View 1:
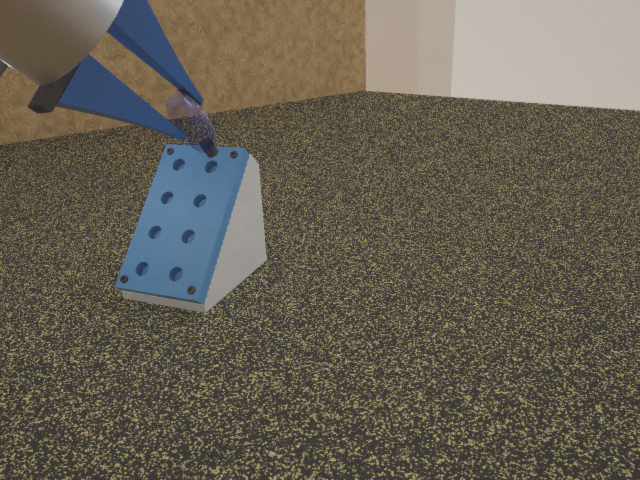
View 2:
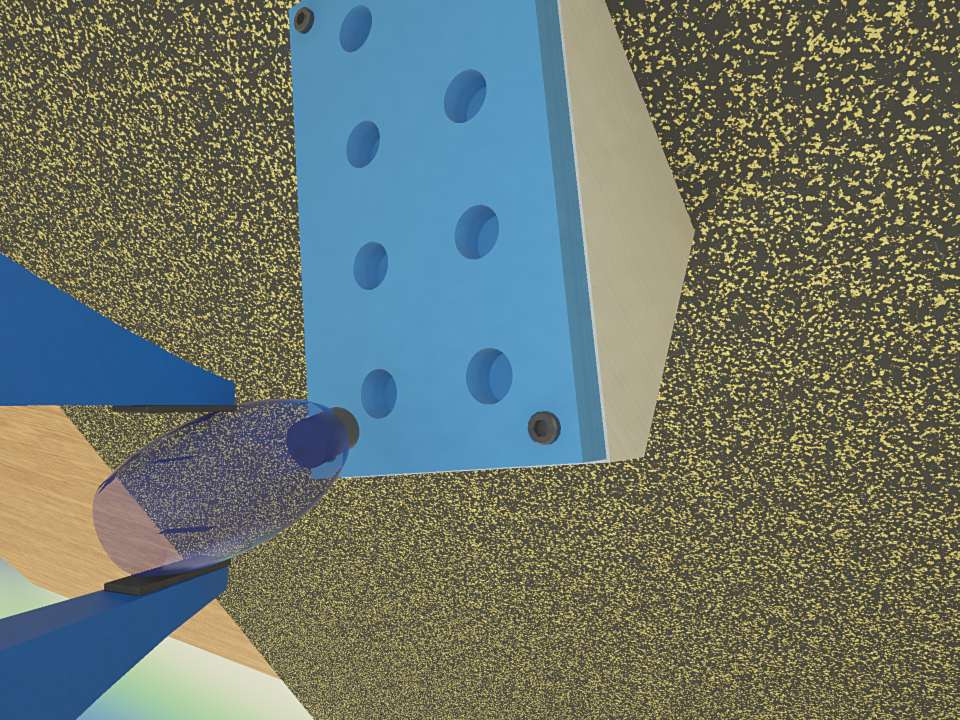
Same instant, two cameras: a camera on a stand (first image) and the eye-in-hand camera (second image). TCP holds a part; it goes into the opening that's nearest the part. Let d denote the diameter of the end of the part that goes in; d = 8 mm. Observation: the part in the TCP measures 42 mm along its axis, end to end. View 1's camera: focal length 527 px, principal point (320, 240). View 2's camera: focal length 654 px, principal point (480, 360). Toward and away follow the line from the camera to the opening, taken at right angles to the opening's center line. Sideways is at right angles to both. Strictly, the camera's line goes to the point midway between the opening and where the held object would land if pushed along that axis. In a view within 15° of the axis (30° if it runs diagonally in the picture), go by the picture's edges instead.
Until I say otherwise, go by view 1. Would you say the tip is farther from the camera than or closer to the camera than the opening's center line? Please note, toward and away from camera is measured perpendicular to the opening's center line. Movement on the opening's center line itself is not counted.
farther

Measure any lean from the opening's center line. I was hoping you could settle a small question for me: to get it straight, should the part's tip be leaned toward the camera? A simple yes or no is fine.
No

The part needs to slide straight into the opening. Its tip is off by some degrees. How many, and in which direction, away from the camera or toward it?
17 degrees, toward the camera.
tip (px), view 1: (213, 153)
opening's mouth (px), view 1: (211, 166)
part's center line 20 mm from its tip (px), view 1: (196, 129)
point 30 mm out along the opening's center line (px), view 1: (186, 141)
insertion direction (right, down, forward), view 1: [0.29, 0.37, 0.88]
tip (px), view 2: (341, 428)
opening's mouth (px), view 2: (378, 393)
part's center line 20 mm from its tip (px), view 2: (261, 465)
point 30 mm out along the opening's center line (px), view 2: (231, 390)
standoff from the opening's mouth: 6.5 mm
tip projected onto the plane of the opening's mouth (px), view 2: (367, 427)
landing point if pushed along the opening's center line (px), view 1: (218, 158)

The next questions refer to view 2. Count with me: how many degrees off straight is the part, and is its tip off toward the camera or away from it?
11 degrees, away from the camera.

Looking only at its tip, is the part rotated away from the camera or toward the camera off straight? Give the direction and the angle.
Away from the camera, 11°
